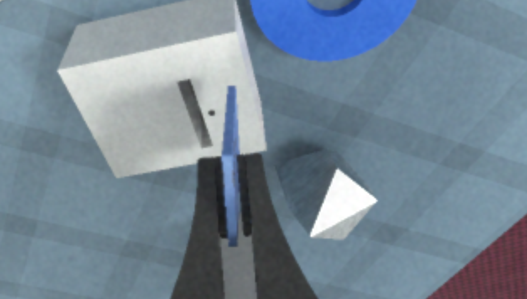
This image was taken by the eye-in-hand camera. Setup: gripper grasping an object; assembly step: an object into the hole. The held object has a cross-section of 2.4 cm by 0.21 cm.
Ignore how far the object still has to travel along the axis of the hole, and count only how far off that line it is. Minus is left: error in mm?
10.5 mm
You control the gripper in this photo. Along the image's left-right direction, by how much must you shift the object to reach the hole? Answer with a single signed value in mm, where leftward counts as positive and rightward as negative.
+10.5 mm
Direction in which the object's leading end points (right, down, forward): [0.03, -0.48, 0.87]
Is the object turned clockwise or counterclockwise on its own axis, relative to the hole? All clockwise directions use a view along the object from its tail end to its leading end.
Clockwise
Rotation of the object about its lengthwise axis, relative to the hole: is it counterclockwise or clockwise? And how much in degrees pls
10 deg clockwise
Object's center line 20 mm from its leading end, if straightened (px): [237, 182]
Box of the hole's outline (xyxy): [176, 78, 213, 148]
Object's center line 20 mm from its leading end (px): [231, 170]
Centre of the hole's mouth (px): [196, 115]
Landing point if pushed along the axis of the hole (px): [232, 98]
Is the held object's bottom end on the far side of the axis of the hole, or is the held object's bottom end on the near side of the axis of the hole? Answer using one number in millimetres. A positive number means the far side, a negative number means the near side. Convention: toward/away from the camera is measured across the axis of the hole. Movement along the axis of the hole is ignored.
-6.1
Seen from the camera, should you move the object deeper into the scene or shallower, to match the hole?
Deeper
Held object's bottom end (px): [234, 126]
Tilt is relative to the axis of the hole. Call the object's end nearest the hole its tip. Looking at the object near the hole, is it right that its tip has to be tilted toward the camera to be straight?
Yes
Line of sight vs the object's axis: 30 deg
